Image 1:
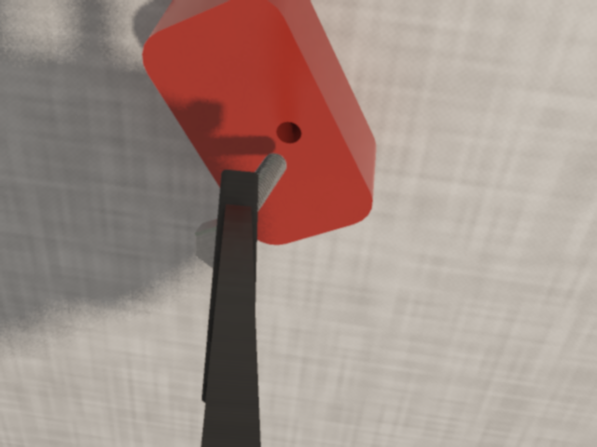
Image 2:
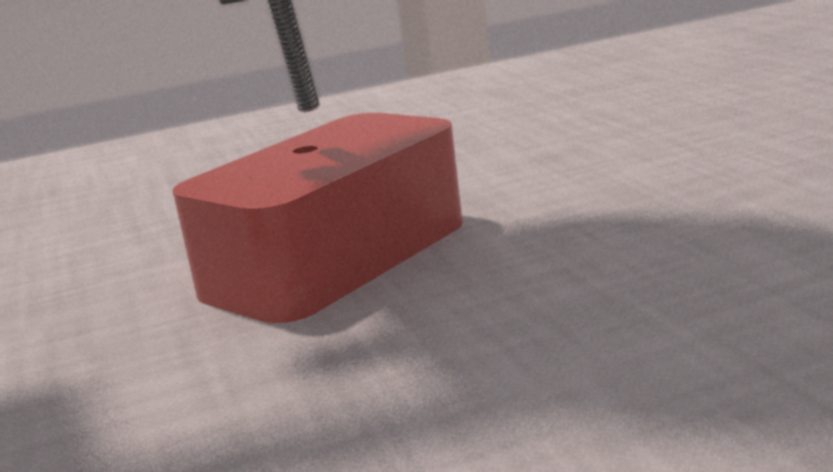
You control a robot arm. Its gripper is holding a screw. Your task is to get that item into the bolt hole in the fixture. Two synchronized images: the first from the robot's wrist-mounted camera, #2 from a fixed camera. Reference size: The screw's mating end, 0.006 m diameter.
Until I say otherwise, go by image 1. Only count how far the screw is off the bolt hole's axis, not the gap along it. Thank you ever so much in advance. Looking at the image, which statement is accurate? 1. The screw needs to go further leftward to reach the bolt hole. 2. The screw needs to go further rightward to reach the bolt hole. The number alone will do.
2
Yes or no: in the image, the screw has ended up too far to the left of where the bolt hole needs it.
Yes
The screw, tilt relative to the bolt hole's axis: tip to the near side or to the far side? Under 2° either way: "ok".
Far side
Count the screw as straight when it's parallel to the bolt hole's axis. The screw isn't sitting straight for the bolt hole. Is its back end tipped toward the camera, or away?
Toward
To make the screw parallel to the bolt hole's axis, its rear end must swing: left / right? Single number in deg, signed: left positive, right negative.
-10
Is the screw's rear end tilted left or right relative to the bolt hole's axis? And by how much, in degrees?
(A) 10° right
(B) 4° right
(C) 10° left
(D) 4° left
C
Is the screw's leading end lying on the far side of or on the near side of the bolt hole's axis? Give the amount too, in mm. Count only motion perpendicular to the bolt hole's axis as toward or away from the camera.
Far side, 2.6 mm
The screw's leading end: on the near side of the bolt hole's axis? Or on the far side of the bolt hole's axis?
Far side
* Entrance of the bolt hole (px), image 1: [288, 132]
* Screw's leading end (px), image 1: [275, 163]
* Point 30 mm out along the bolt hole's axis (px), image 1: [271, 203]
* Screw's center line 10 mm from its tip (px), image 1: [263, 181]
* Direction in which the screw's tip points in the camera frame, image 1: [0.26, -0.49, 0.83]
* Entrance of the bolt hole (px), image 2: [305, 149]
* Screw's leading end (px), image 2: [309, 107]
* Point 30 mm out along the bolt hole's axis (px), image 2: [284, 31]
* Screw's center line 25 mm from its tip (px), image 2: [282, 12]
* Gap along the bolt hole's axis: 10.9 mm
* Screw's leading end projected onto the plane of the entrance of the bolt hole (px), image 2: [316, 149]
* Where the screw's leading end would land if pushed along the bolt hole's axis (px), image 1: [281, 139]
